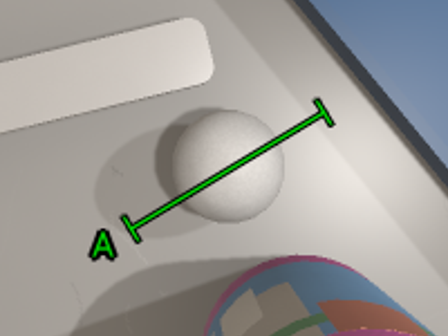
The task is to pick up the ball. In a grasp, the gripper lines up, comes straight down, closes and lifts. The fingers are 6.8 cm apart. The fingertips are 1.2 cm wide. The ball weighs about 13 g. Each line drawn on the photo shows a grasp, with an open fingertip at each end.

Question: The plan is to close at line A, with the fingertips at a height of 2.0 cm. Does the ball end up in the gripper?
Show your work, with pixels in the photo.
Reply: Open fingertips: (131, 228) and (323, 112)
Way in: clear.
The fingers overlap it by 1.4 cm from their tips.
Width at the pads: 3.2 cm
Once gripped, the pads press on it about 10° from head-on.
Weight: about 13 g
Center of mass: (228, 166), 0.1 cm horizontally from the middle of where it's gripped
The pads can hold that.
Answer: Yes
